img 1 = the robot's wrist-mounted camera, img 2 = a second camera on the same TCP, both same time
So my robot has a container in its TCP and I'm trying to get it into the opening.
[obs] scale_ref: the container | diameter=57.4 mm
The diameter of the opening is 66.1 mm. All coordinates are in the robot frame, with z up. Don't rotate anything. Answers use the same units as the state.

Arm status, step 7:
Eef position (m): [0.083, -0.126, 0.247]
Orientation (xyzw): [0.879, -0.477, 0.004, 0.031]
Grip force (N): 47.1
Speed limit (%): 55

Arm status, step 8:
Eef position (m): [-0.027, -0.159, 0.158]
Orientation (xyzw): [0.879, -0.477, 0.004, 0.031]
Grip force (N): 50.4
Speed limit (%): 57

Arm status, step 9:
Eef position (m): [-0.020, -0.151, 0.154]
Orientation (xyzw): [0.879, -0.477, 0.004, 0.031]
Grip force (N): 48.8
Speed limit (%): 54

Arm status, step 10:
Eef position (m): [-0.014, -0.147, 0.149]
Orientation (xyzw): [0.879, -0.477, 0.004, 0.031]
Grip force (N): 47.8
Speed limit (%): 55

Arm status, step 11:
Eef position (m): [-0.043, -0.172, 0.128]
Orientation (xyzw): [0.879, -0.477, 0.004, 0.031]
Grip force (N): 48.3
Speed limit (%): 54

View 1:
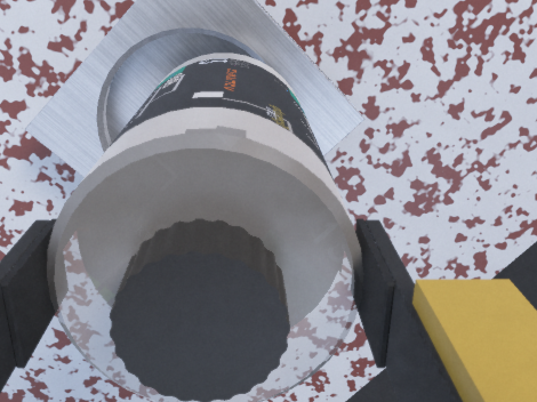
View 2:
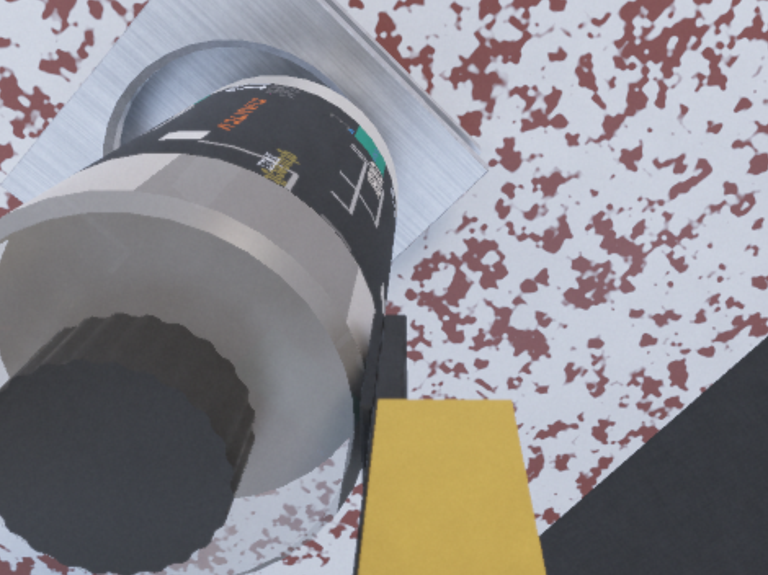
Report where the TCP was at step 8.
[-0.027, -0.159, 0.158]
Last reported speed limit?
54%
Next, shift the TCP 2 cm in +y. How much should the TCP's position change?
[0.000, 0.020, 0.000]
